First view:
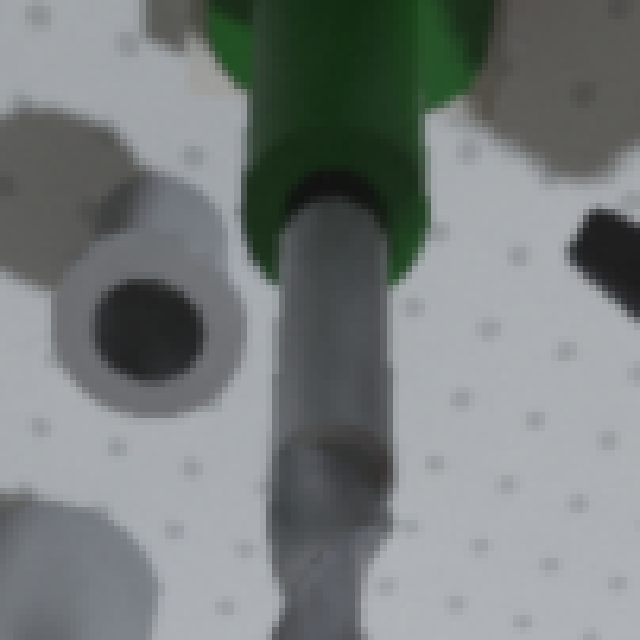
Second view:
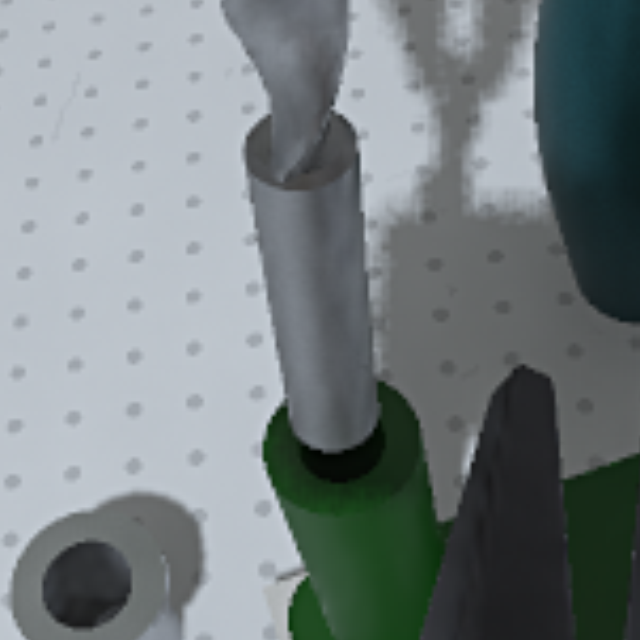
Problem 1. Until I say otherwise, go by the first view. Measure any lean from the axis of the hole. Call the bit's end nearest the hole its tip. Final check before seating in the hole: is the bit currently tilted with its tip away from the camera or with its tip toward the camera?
It is tilted with its tip 4° away from the camera.
